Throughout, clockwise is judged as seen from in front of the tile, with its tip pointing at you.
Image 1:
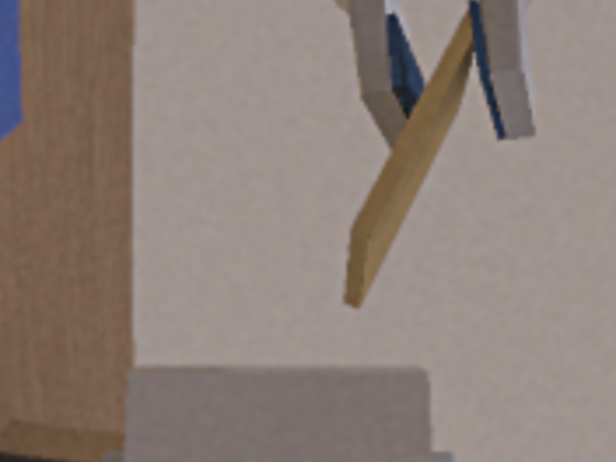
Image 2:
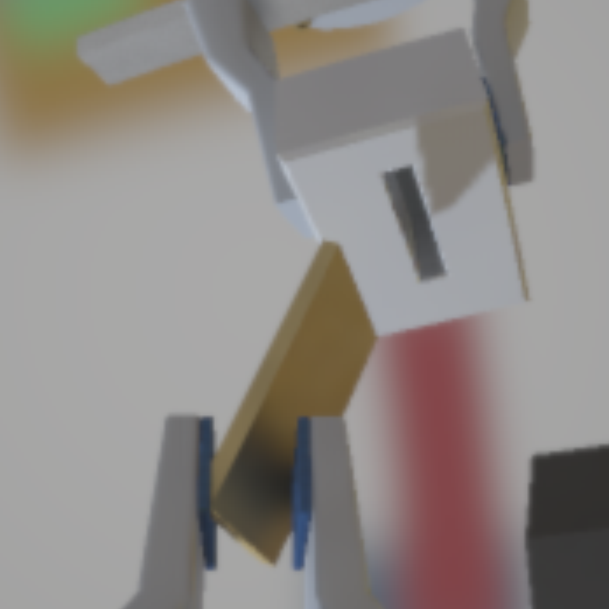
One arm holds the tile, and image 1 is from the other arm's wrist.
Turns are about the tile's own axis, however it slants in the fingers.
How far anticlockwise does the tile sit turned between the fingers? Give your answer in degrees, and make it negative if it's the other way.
-21
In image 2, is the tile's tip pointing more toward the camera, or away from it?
away
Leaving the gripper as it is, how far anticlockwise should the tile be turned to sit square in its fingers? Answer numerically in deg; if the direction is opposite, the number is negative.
21
